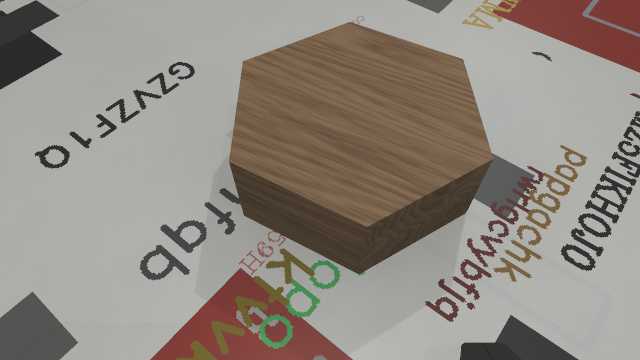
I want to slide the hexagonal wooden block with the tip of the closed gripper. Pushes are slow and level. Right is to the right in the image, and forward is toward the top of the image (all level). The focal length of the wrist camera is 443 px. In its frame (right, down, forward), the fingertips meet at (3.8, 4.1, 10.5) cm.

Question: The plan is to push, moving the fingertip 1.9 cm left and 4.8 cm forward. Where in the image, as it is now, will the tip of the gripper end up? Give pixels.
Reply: (384, 184)

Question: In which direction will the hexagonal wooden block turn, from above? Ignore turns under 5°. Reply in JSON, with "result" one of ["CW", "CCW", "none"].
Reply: {"result": "none"}

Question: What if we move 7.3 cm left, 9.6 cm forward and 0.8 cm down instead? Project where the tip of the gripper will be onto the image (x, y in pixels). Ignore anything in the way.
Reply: (228, 94)

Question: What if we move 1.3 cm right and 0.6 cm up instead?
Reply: (546, 344)

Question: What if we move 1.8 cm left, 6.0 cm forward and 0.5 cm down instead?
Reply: (382, 163)

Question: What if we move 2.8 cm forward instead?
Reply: (458, 243)

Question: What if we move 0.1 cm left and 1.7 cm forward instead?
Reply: (463, 283)
